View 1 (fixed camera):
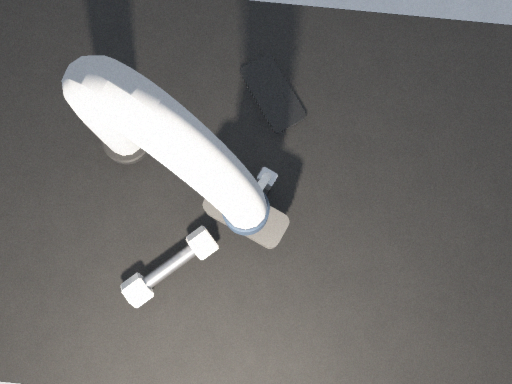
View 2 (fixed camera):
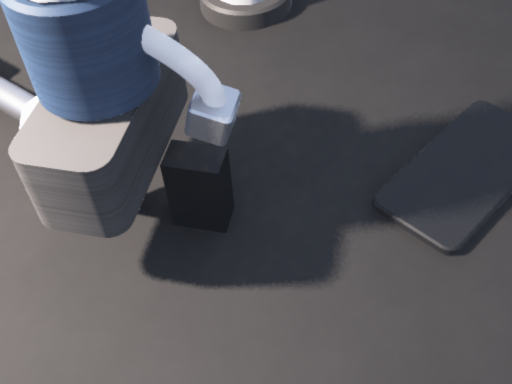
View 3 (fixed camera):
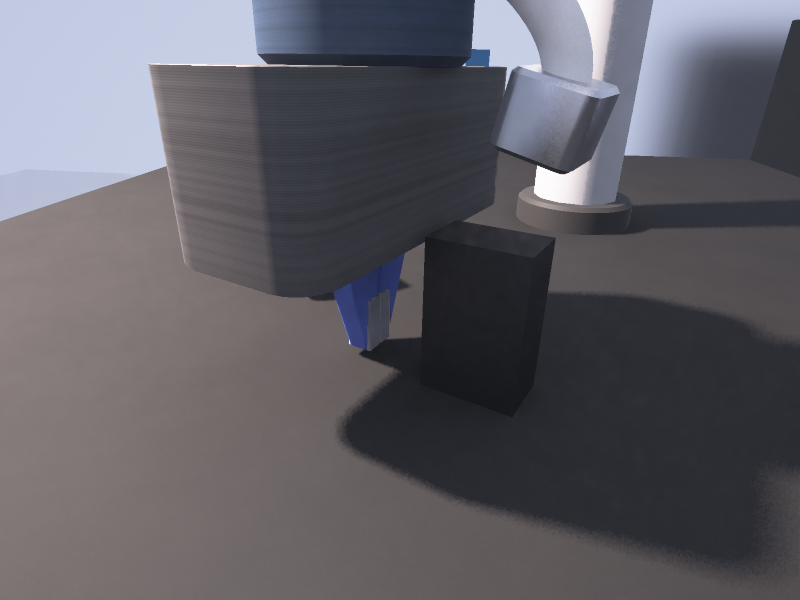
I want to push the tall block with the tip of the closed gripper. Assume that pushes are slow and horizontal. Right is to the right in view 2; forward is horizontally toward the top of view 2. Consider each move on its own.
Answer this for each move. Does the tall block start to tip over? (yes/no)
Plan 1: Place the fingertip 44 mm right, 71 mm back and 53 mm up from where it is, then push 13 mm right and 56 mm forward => yes
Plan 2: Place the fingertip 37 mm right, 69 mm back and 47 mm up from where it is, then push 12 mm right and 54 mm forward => yes
